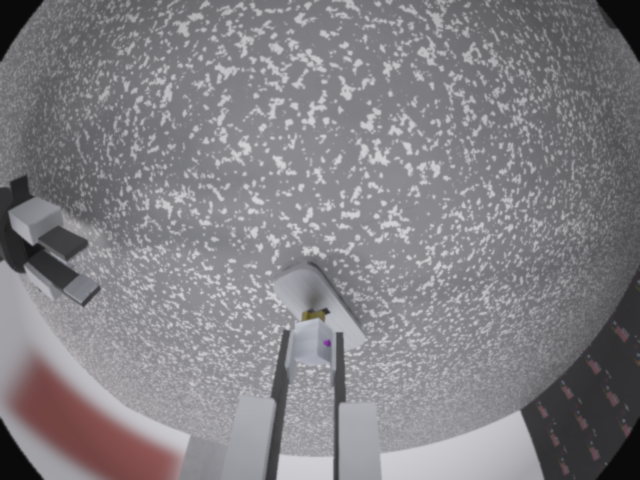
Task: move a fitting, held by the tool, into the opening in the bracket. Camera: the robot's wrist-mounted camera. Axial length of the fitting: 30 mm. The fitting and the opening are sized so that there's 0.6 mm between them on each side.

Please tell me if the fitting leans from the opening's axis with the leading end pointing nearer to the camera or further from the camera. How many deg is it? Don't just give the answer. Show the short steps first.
If it were straight, the fitting would be seen about 47° from end-on
It's seen about 61° from end-on
Its tail end leans 61 - 47 = 14° further from the camera, so its leading end points nearer to the camera
Answer: Nearer, 14°
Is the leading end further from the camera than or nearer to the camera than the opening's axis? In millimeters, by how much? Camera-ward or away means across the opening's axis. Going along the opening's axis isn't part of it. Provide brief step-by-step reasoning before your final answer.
Leading end at [315, 314], opening at [319, 313]
Gap along the axis ≈ 3.9 mm
Pushed straight in, it lands at [315, 309]
Its miss has a component of 4.1 px nearer to the camera
Scale that way ≈ 1.09 px/mm
Offset = 4.1 / 1.09 = 3.8 mm
Answer: Nearer, 3.8 mm
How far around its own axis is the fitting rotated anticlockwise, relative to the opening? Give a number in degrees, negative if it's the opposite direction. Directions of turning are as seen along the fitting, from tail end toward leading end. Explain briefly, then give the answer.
Across its leading end, its midline runs from [307, 315] to [323, 312]
Matched to the opening, that would run from [307, 316] to [323, 312]
So it's rolled about 2° clockwise
Answer: -2
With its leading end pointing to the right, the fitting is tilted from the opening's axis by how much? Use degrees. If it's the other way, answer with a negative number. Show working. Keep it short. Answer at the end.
Leading end at [315, 314]
30 mm back along its center line: [312, 360]
If it were straight, that would be at [313, 354]
The difference has a component of 0.8 px to the left
At about 1.89 px/mm, that's 0.8 / 1.89 = 0.4 mm
Its tail end leans asin(0.4 / 30) = 1° that way, so its leading end points to the right
Answer: 1
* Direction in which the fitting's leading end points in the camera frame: [0.03, -0.67, 0.74]
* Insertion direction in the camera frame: [0.01, -0.47, 0.88]
